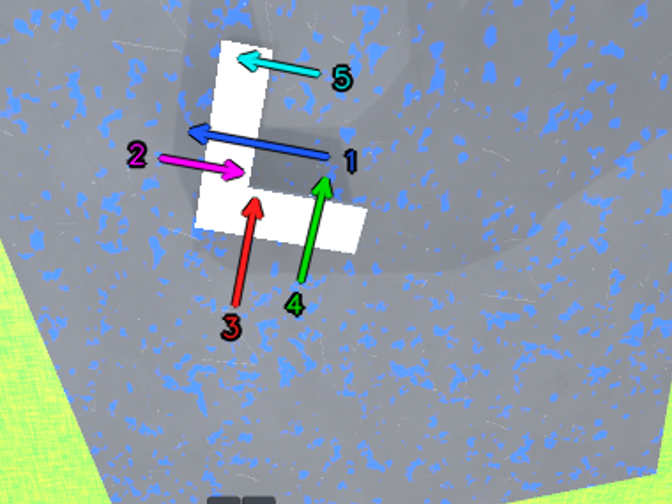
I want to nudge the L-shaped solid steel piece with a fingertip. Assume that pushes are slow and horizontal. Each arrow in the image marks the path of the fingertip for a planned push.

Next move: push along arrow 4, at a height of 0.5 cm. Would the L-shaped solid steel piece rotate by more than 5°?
Yes.
